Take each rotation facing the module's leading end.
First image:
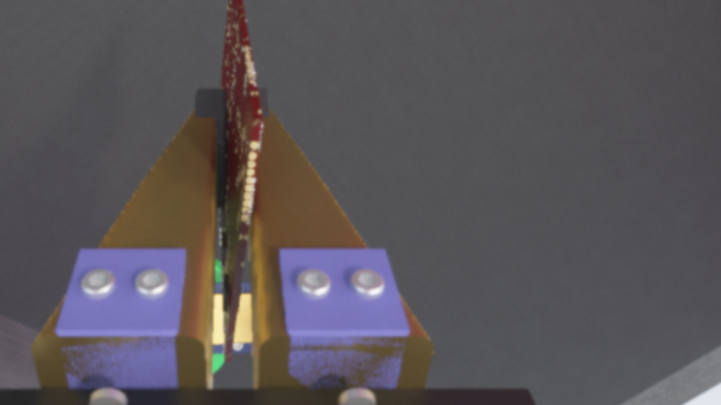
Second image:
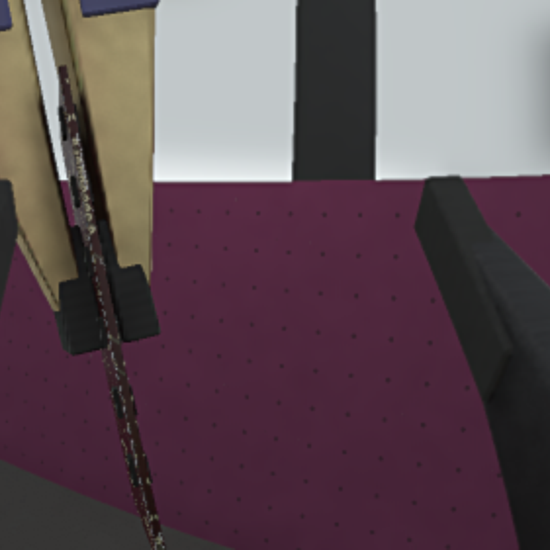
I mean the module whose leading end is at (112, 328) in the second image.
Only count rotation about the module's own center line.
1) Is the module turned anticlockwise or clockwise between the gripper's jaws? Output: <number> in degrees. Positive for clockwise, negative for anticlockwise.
+2

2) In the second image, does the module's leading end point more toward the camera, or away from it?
Toward

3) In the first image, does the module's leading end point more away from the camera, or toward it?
Away
